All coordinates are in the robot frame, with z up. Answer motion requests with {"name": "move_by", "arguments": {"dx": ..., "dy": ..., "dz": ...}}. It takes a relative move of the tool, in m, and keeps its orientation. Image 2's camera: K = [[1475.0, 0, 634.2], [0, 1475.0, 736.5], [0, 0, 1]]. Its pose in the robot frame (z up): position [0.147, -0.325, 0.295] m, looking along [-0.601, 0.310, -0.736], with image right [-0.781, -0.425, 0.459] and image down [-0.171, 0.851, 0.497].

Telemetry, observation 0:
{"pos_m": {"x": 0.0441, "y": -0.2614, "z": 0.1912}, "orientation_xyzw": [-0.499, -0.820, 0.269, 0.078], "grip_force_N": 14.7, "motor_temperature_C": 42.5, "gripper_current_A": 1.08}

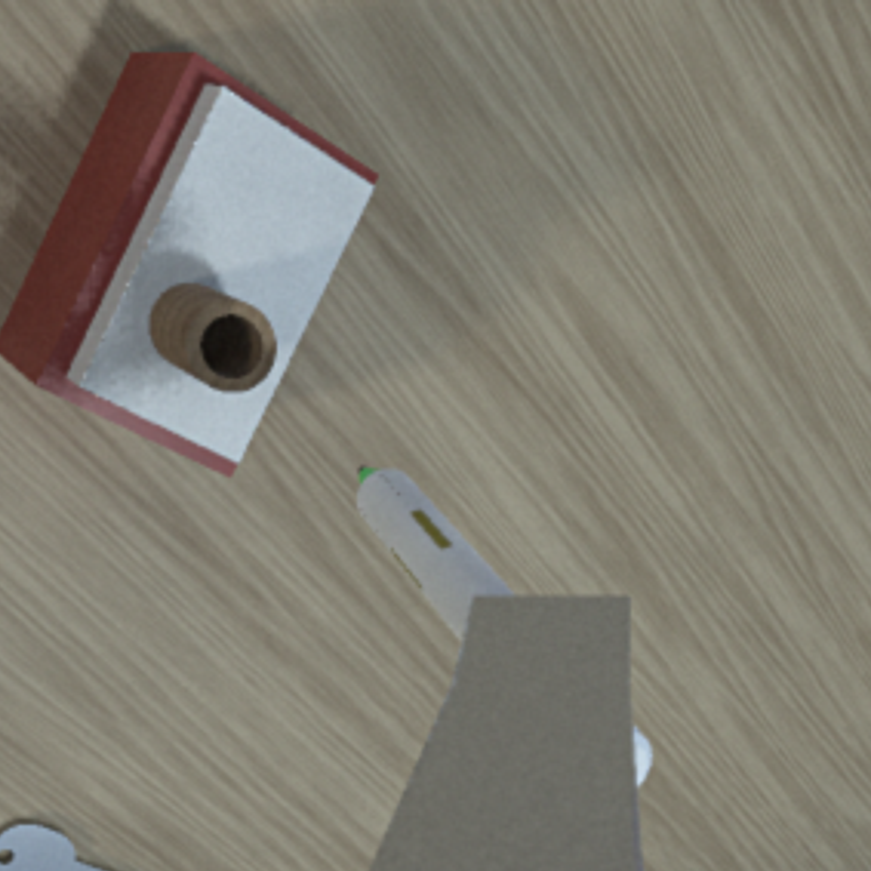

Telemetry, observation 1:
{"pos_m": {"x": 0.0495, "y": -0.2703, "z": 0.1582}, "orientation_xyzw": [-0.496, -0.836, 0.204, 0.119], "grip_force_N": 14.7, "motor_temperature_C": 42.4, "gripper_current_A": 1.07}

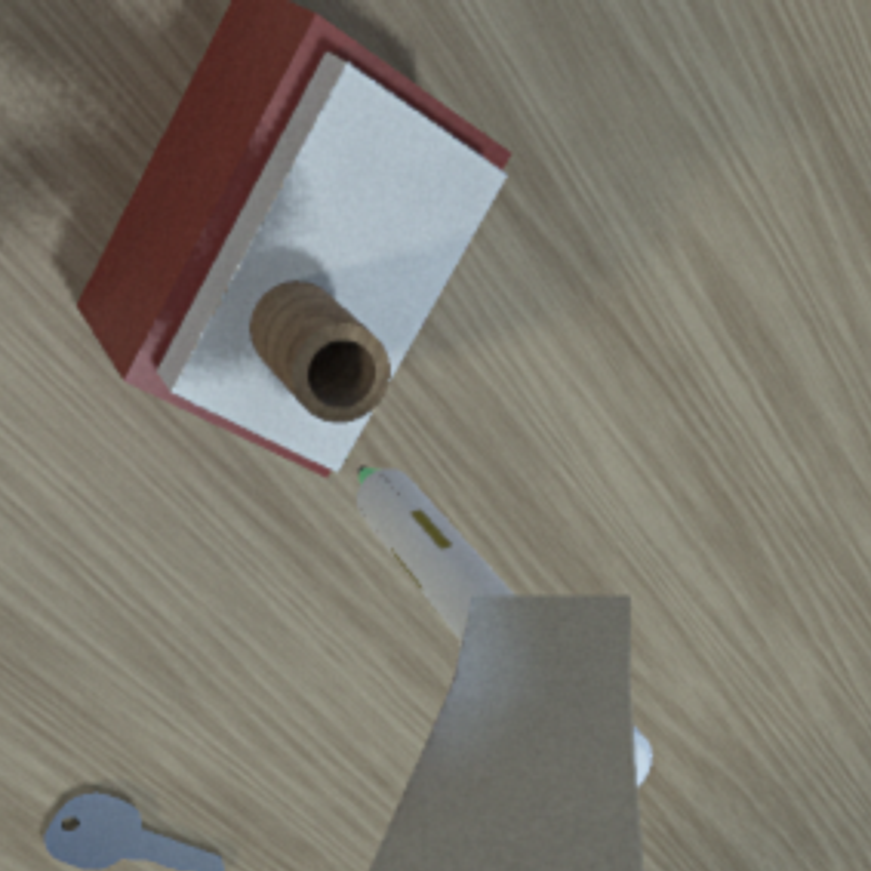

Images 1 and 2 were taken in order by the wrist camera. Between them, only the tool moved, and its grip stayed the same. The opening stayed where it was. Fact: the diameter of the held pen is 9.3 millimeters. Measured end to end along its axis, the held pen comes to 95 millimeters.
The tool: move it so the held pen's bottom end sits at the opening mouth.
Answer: {"name": "move_by", "arguments": {"dx": 0.0081, "dy": -0.0128, "dz": -0.0017}}
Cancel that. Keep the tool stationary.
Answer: {"name": "move_by", "arguments": {"dx": 0.0000, "dy": 0.0000, "dz": 0.0000}}
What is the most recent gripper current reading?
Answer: 1.07 A
